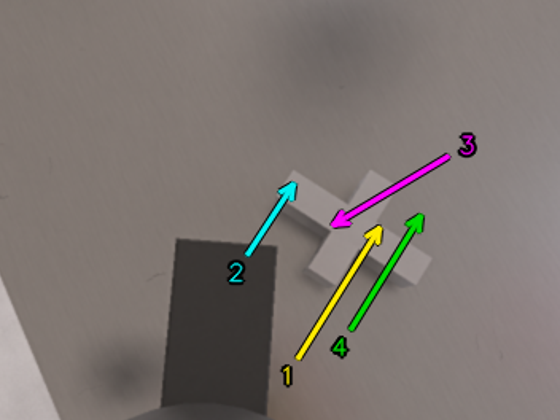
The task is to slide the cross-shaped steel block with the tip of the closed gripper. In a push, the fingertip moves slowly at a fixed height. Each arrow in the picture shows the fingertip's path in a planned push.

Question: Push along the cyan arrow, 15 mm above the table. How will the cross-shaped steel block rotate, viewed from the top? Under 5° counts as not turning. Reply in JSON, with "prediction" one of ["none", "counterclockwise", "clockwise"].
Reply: {"prediction": "clockwise"}
